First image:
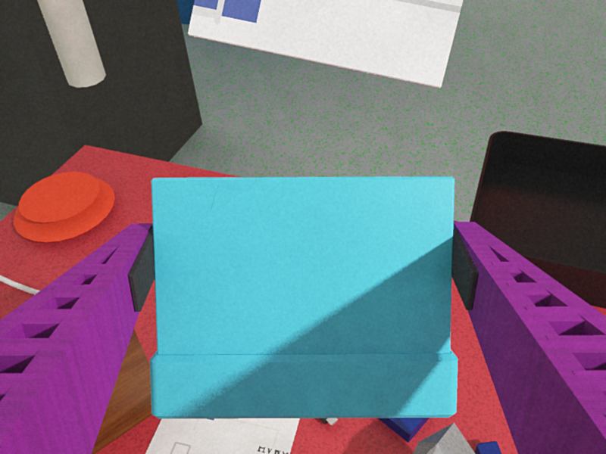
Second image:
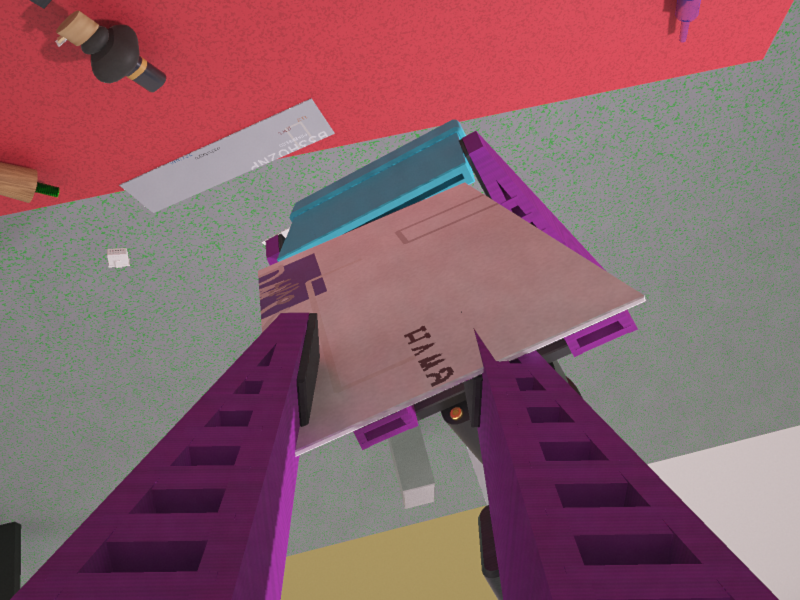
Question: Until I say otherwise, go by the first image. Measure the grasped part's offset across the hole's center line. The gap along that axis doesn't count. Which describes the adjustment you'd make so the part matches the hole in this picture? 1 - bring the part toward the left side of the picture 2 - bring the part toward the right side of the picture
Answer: 1
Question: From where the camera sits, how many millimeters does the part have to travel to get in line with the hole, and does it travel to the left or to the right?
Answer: 1.8 mm, to the left
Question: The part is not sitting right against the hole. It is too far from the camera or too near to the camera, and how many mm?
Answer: Too far from the camera, by 6.9 mm.
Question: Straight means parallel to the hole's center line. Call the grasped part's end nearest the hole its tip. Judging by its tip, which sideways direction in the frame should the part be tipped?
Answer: Right
